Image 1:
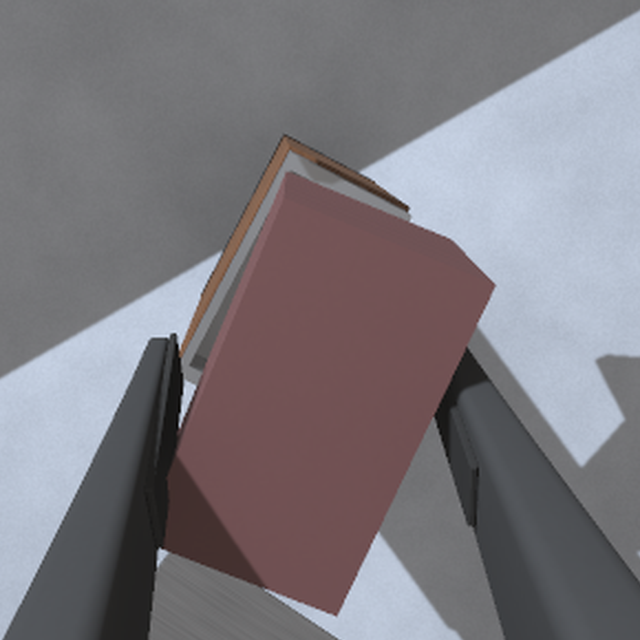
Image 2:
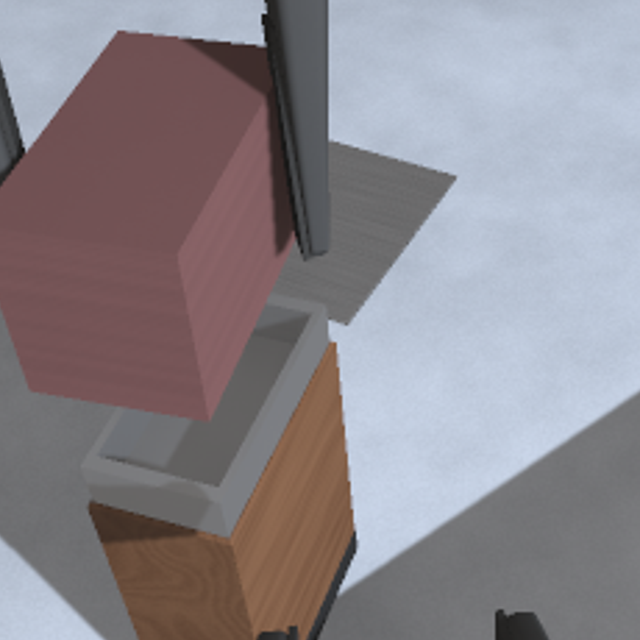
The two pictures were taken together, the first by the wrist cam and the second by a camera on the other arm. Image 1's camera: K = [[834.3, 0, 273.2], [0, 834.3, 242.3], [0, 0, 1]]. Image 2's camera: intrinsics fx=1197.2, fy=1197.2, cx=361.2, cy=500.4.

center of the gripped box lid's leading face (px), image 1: (308, 343)
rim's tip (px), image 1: (291, 296)
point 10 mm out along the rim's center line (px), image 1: (292, 310)
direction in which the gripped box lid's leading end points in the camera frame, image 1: [0.02, -0.19, 0.98]
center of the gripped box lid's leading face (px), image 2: (177, 298)
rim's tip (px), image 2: (208, 381)
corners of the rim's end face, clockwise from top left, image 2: (199, 277), (325, 304), (220, 503), (79, 466)
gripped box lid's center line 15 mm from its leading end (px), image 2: (161, 218)
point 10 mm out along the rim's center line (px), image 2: (198, 337)
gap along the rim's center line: 14 mm
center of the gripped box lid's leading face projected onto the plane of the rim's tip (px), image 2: (193, 364)
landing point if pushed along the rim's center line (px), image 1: (304, 321)
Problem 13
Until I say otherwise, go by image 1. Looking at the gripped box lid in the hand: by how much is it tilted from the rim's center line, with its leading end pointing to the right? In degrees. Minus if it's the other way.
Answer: 1
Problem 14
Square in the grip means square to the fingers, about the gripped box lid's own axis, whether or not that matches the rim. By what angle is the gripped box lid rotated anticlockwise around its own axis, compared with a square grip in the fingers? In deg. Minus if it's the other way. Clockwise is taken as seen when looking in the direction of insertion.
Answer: -27
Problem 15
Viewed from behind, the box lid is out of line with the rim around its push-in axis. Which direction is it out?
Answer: Counterclockwise
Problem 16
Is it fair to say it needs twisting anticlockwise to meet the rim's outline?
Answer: No
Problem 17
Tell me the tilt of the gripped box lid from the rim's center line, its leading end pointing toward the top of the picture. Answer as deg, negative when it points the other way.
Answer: 2
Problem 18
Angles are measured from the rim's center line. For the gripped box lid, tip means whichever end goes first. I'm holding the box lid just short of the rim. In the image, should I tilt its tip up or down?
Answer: Down
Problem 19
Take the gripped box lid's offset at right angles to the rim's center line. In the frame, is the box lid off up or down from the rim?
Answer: down
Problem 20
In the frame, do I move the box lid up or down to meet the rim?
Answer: up
